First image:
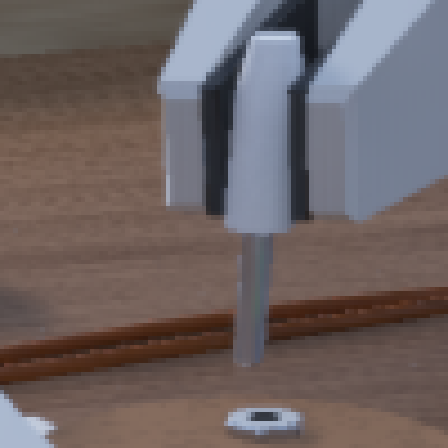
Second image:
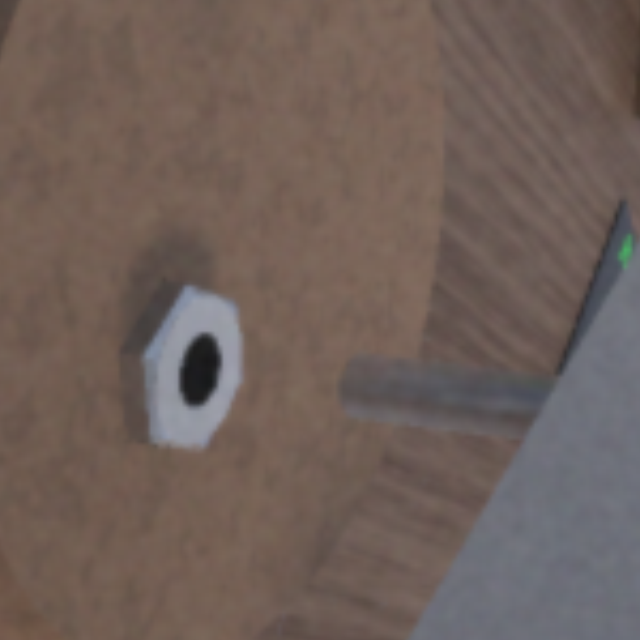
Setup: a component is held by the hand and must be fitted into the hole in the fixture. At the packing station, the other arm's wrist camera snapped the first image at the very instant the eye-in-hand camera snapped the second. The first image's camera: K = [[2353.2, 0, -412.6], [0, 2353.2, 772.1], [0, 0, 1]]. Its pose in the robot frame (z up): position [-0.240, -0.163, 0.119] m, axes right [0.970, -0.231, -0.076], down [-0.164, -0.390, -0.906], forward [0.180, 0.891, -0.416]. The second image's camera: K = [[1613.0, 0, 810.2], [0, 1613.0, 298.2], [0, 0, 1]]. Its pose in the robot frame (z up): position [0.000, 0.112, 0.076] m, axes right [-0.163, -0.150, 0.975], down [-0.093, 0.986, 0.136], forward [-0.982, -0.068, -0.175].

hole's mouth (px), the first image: (264,417)
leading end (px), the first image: (247,363)
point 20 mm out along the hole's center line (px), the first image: (271,268)
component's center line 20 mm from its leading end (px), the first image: (260,210)
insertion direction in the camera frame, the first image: [0.08, 0.91, 0.42]
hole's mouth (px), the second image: (200,370)
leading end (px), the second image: (348,384)
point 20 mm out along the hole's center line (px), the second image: (519,420)
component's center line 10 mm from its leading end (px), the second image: (504,403)
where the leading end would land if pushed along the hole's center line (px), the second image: (228,365)
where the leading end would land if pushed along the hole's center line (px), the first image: (245,421)
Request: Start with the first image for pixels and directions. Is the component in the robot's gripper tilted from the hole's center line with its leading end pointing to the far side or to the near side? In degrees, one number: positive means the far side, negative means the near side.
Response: 1
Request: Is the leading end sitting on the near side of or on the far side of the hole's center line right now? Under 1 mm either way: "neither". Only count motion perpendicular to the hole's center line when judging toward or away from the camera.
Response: near side
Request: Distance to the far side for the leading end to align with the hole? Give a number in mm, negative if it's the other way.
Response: 2
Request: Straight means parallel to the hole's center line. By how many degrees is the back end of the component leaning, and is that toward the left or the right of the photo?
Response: 2°, toward the right.
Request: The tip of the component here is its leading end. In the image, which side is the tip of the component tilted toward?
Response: Left
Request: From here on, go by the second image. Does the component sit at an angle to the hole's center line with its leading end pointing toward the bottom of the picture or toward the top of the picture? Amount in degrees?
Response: 2 degrees down
